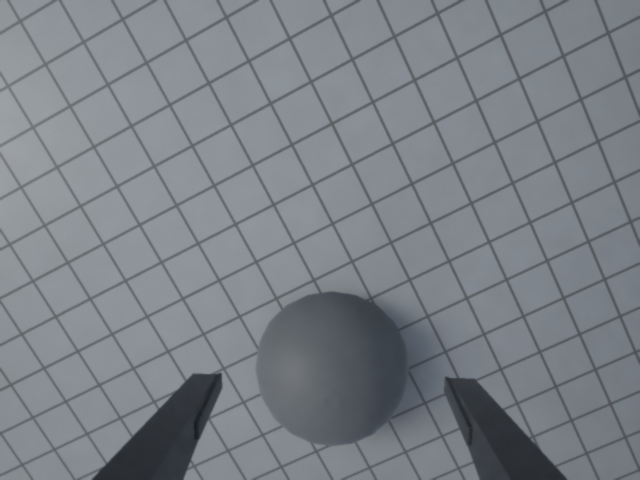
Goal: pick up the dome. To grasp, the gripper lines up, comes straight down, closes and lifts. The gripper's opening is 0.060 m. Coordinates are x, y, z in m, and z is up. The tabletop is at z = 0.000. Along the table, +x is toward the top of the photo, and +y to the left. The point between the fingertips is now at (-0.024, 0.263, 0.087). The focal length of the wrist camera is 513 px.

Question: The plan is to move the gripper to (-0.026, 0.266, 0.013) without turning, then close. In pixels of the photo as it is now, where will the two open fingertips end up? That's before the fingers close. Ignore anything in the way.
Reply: (254, 302) and (400, 304)

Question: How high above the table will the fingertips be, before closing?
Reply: 0.013 m

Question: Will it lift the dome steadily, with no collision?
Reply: No

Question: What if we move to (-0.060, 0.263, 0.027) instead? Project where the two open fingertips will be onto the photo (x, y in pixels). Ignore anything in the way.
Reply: (257, 394) and (408, 396)

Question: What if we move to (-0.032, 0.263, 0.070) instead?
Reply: (235, 380) and (431, 384)

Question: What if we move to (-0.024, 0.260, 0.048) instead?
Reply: (256, 327) and (430, 330)

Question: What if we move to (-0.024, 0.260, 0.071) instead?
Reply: (244, 356) and (444, 359)
